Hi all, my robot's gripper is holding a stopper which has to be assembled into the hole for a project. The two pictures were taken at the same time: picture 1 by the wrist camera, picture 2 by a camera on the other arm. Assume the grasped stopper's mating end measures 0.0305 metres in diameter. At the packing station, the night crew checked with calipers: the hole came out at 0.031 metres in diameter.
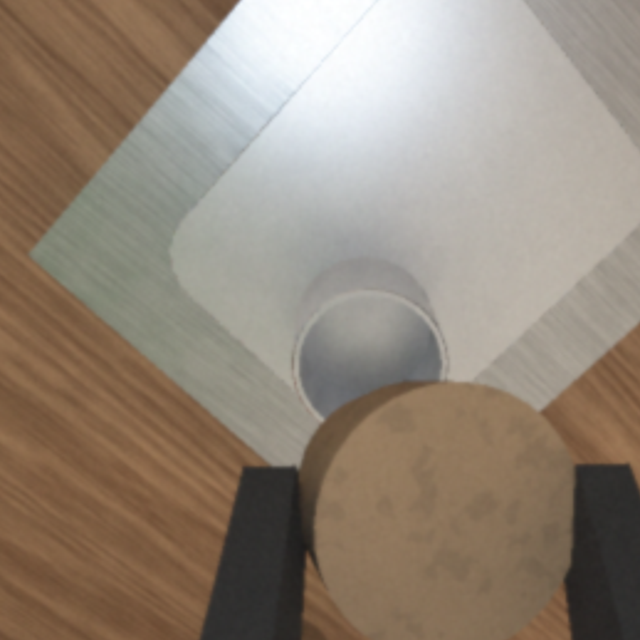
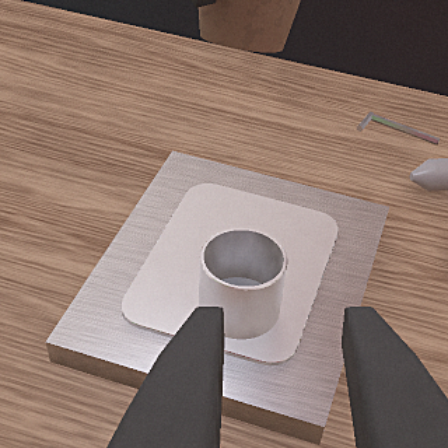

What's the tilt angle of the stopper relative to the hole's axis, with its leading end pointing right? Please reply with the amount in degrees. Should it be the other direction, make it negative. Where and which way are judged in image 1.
-14
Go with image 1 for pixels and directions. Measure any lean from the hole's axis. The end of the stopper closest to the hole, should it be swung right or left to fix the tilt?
It should be swung right.
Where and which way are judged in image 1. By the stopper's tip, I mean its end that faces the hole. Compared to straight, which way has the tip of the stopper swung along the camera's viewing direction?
Away from the camera
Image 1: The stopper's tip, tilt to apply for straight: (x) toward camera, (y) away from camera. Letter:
x
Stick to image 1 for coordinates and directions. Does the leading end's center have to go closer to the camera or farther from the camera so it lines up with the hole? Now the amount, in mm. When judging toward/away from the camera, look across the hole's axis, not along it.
10.5 mm farther
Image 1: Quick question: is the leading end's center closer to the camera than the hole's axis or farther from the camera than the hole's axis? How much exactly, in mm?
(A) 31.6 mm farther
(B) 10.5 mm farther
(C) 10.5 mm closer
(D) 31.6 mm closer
C
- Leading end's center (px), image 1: [387, 483]
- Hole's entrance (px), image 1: [370, 367]
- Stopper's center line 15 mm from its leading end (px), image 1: [420, 504]
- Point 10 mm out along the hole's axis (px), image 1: [372, 383]
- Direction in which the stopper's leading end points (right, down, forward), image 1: [-0.30, -0.26, 0.92]
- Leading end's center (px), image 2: [241, 42]
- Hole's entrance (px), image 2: [243, 257]
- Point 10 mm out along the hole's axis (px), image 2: [245, 238]
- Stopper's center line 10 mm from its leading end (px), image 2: [246, 6]
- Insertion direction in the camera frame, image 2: [-0.08, 0.64, 0.77]
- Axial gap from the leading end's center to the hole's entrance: 81.9 mm
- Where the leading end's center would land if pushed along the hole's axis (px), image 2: [228, 241]
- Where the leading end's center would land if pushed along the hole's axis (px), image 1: [363, 320]
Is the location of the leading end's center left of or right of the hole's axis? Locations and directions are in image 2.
Left
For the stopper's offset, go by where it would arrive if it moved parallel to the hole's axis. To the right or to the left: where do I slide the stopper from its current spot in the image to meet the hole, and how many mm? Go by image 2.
To the right, 6.5 mm
